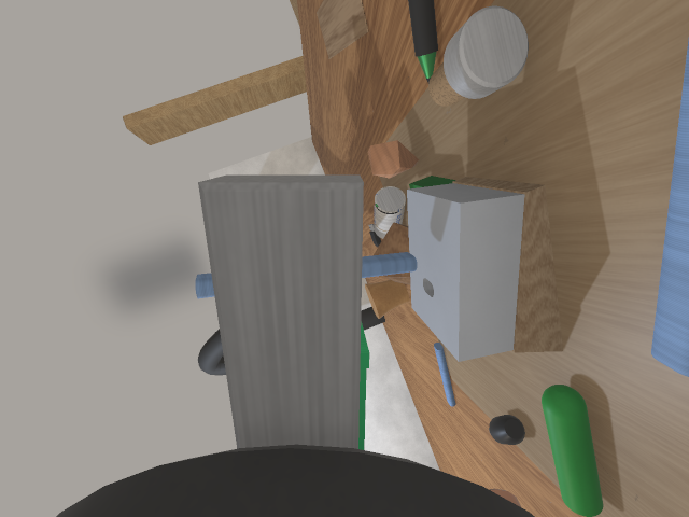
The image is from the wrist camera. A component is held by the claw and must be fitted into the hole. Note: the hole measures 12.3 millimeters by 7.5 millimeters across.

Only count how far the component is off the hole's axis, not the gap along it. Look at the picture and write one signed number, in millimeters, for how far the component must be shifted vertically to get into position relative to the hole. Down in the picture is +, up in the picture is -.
+12.9 mm

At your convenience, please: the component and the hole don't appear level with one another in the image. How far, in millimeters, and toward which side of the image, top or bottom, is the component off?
Toward the top, 12.9 mm

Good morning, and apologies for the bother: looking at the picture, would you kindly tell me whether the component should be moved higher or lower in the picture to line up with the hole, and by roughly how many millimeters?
Lower, by 12.9 mm

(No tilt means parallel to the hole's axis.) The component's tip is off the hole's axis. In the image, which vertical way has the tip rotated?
Down

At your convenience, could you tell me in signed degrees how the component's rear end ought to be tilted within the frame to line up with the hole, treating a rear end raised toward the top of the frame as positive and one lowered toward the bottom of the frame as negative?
-2.0°

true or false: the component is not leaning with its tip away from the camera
false

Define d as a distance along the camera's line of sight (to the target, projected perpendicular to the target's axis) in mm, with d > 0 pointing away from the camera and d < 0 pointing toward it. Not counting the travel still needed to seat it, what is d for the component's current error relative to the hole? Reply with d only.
-9.1

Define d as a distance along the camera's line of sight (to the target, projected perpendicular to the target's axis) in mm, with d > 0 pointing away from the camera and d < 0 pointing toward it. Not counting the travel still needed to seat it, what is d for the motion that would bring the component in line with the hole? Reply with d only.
9.1

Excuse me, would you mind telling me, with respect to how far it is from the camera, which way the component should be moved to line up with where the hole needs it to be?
Farther from the camera
